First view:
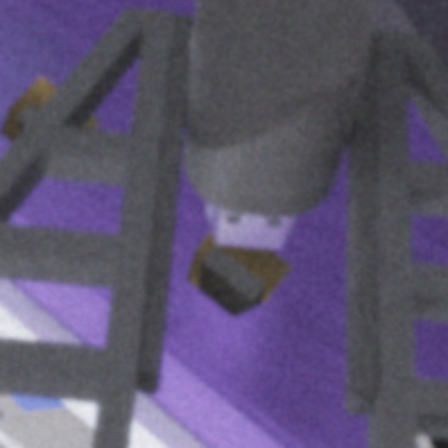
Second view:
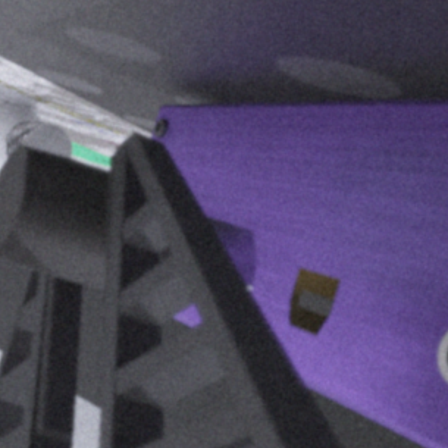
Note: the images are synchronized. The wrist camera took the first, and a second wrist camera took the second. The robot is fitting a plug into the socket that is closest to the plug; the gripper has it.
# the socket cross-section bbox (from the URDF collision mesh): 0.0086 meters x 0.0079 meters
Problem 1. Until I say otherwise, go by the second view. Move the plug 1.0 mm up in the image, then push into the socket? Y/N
No. That move goes the wrong way. Turn the plug 34° clockwise, as seen from its rear end. Shift the plug 1.0 mm down in the image. Then push it straight in.
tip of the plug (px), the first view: [250, 209]
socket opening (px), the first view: [234, 269]
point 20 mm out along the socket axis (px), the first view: [251, 176]
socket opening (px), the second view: [310, 301]
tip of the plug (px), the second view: [238, 270]
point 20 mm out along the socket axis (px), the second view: [180, 260]
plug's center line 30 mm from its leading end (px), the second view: [20, 204]
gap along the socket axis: 11.8 mm
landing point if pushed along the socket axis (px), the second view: [312, 294]
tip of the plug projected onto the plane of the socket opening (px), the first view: [240, 261]

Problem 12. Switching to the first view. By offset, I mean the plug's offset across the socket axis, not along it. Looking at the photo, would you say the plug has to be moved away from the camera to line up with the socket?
No
